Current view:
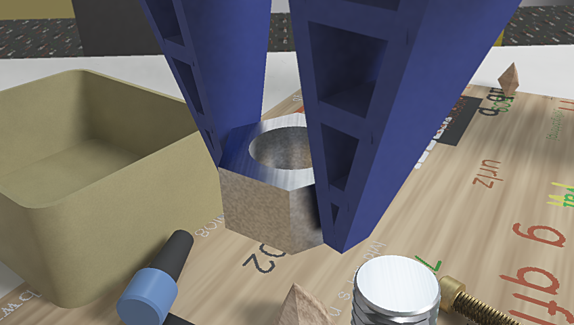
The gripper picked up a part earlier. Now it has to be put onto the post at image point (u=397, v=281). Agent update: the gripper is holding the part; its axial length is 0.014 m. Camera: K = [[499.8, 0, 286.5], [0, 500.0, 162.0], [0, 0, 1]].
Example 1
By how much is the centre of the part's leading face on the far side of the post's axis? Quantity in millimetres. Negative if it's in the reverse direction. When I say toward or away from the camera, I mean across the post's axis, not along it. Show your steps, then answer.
Leading end at [295, 206], post at [397, 281]
Gap along the axis ≈ 7.4 mm
Pushed straight on, it lands at [296, 236]
Its miss has a component of 38.6 px away from the camera
Scale that way ≈ 3.41 px/mm
Offset = 38.6 / 3.41 = 11.3 mm
So: 11.3
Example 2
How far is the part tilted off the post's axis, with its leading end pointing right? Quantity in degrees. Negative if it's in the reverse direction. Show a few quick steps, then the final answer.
Leading end at [295, 206]
10 mm back along its center line: [294, 163]
If it were straight, that would be at [294, 162]
The difference has a component of 0.5 px left
At about 5.29 px/mm, that's 0.5 / 5.29 = 0.1 mm
Its top leans asin(0.1 / 10) = 1° that way, so its leading end points right
So: 1
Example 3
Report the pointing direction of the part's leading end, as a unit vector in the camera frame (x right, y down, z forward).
[0.03, 0.86, 0.51]
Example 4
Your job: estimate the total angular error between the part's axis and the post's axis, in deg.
1 degree
